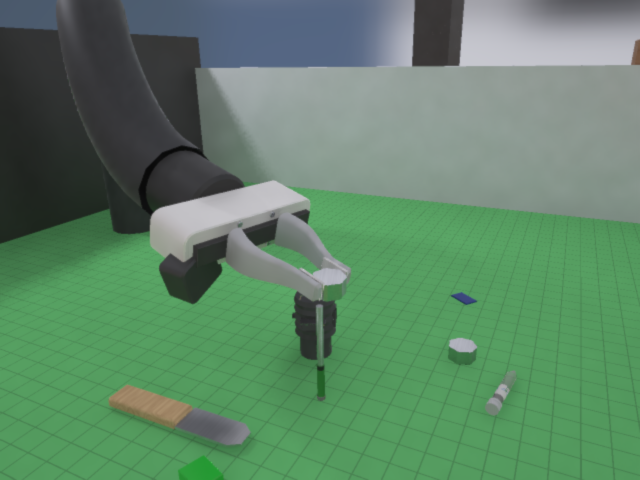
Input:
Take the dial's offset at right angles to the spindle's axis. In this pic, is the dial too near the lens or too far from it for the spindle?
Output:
Too near
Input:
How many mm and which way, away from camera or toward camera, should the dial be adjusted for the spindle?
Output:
6.0 mm away from the camera.
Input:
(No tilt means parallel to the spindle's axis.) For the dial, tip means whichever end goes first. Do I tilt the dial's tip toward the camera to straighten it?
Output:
Yes.
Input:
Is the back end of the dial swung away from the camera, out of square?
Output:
No
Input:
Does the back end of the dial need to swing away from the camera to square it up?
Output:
Yes
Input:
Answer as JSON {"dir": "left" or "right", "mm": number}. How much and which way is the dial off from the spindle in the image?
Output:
{"dir": "right", "mm": 7.1}
